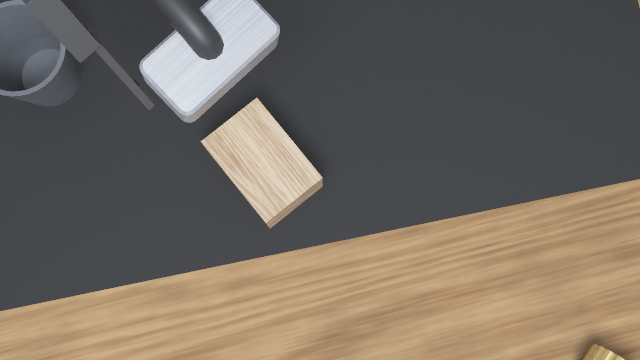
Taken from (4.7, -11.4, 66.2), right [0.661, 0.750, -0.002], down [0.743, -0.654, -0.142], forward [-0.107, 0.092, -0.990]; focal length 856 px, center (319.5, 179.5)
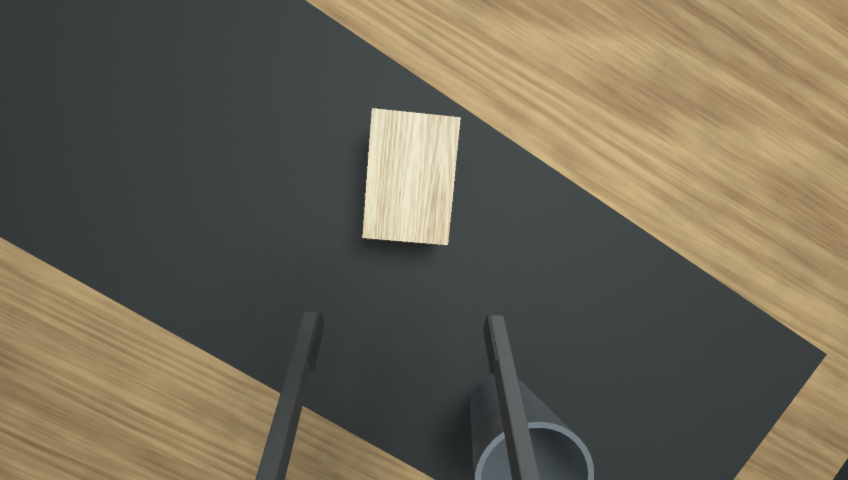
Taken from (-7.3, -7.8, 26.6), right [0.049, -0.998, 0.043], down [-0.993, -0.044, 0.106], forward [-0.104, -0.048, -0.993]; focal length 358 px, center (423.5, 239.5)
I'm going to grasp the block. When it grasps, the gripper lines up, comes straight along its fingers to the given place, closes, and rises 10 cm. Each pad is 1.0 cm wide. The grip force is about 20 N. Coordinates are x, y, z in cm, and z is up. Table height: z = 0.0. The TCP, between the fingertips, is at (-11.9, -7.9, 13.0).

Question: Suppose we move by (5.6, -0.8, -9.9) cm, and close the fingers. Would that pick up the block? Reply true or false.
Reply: false

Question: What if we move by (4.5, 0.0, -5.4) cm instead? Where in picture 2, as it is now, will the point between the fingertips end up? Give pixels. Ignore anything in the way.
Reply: (409, 203)

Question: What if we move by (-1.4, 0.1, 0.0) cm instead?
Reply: (400, 355)
